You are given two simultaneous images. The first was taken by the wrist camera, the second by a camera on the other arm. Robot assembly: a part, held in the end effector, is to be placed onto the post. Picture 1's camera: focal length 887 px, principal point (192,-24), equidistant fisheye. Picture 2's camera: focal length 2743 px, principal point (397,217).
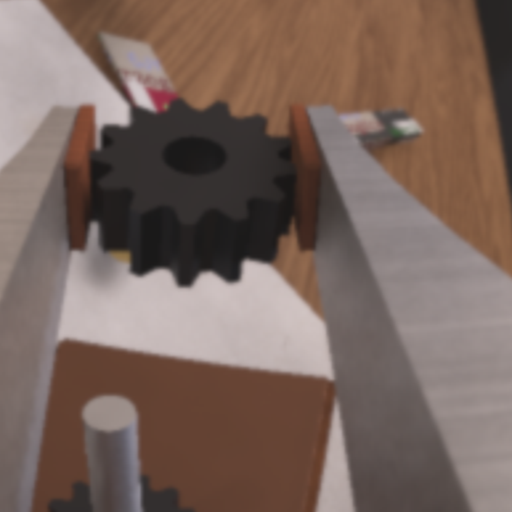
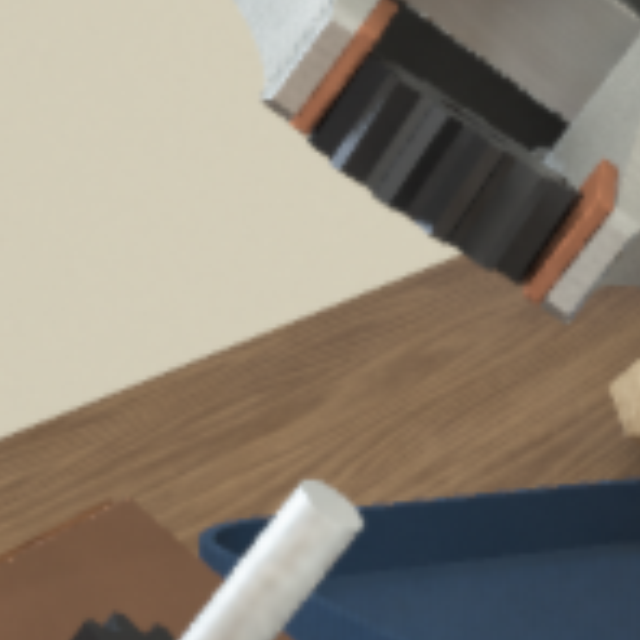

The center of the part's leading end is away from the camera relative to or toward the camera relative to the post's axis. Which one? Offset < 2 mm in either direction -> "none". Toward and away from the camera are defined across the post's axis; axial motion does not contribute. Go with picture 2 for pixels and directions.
toward
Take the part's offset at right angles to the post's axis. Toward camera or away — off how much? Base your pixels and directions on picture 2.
5.8 mm toward the camera.
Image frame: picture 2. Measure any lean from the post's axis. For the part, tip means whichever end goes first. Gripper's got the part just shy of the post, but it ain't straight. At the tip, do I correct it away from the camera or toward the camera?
Away
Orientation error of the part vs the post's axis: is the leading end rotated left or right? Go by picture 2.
right
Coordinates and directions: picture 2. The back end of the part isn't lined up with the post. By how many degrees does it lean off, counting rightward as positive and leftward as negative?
-3°
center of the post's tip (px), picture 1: (109,413)
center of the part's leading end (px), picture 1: (190,217)
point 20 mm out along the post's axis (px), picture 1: (102,317)
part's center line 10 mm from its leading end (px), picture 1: (194,163)
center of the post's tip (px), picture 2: (331,504)
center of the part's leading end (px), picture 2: (415,209)
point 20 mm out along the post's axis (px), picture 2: (435,370)
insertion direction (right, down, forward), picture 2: [-0.58, 0.77, 0.27]
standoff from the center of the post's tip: 34.8 mm
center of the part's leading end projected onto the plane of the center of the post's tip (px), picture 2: (232,451)
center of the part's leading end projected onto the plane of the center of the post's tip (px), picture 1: (190,394)
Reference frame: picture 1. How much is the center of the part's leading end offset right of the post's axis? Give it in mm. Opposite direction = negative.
13.1
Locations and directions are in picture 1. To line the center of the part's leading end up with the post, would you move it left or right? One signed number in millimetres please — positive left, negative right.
13.1
